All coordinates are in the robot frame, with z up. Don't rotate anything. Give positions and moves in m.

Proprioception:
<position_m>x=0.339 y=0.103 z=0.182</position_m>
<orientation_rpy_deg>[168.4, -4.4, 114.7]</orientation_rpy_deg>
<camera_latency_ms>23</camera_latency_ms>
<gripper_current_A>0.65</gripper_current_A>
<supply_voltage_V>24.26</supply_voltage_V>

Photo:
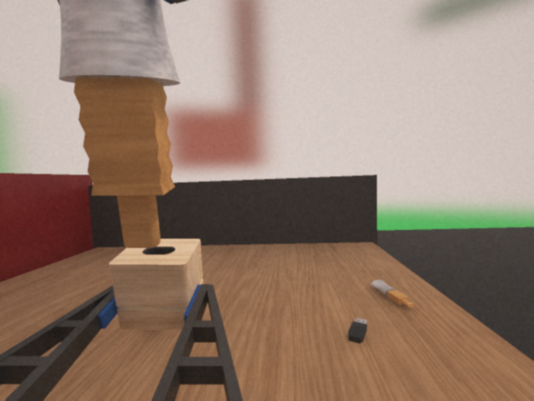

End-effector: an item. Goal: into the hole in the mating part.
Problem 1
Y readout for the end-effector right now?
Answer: 0.103 m
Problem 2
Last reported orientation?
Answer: [168.4, -4.4, 114.7]
